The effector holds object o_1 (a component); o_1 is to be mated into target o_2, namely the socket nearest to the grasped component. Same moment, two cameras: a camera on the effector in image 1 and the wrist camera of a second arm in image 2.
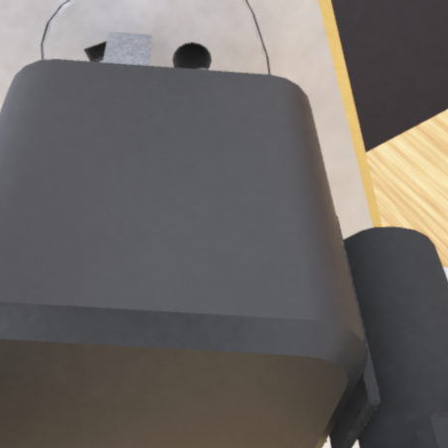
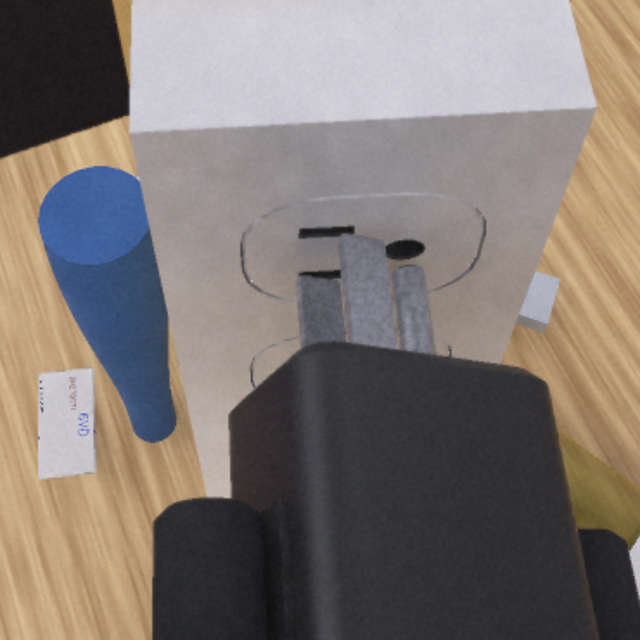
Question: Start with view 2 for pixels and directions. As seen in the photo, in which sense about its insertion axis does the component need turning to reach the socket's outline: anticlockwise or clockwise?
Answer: anticlockwise
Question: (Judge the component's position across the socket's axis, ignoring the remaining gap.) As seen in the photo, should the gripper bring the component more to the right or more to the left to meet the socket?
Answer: It should bring it more to the left.
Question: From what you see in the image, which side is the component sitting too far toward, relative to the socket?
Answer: The right
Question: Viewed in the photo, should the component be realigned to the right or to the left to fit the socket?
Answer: Left
